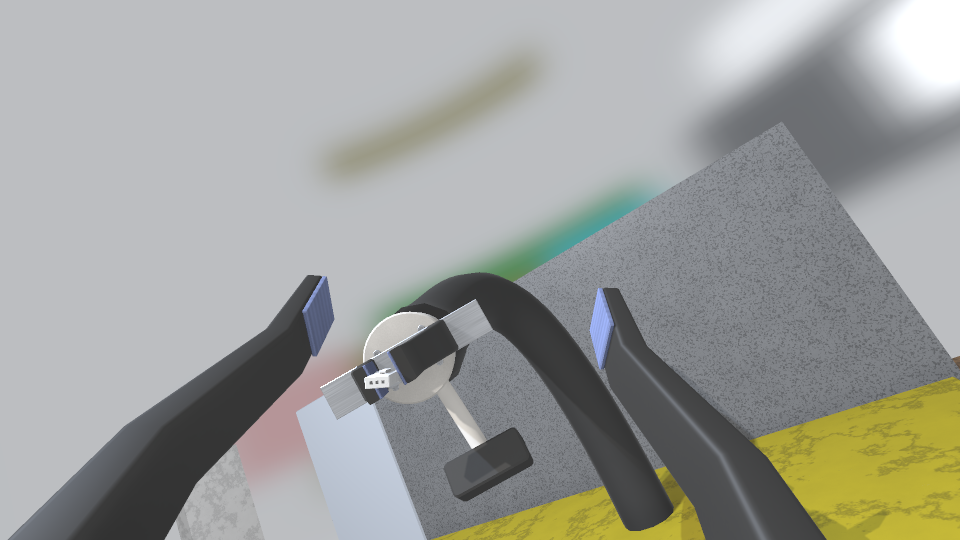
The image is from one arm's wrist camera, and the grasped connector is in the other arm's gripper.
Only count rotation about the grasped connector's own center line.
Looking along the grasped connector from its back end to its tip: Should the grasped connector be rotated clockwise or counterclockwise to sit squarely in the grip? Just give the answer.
Clockwise

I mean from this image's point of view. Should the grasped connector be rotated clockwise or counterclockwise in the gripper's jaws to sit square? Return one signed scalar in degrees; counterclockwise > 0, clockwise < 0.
25.5

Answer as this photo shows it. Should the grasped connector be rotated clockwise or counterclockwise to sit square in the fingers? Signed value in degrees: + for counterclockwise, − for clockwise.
25.5
